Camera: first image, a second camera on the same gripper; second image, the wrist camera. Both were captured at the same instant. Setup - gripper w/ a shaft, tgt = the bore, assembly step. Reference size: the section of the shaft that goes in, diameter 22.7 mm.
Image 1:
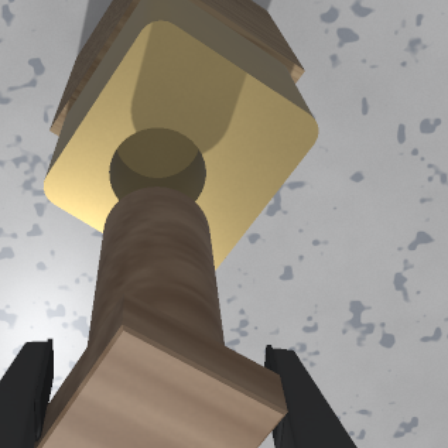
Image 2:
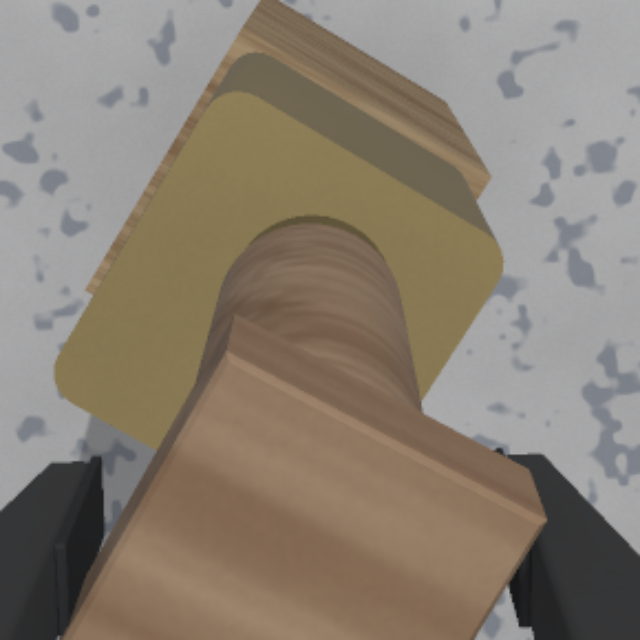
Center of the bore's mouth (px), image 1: (157, 174)
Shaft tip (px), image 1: (156, 236)
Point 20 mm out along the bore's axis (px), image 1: (157, 207)
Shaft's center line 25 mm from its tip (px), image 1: (156, 293)
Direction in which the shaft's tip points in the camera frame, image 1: [0.03, -0.40, 0.92]
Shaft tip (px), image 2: (309, 313)
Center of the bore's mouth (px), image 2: (311, 294)
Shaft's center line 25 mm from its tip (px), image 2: (307, 387)
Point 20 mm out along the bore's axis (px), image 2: (310, 340)
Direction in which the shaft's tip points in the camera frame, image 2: [-0.02, -0.15, 0.99]
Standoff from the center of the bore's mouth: 24.2 mm
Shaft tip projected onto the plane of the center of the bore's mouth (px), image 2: (311, 261)
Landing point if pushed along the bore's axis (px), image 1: (156, 192)
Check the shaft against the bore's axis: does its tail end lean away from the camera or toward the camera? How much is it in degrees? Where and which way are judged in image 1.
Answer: 0°
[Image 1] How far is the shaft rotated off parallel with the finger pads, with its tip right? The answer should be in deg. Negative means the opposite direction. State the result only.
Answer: 0
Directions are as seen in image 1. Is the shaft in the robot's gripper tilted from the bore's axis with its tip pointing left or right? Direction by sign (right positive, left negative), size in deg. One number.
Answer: 0
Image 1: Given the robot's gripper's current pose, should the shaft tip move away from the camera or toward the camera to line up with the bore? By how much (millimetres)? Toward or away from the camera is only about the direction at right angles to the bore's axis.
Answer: Toward, 4.8 mm
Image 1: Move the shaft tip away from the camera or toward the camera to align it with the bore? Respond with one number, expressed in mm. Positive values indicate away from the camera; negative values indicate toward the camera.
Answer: -4.8
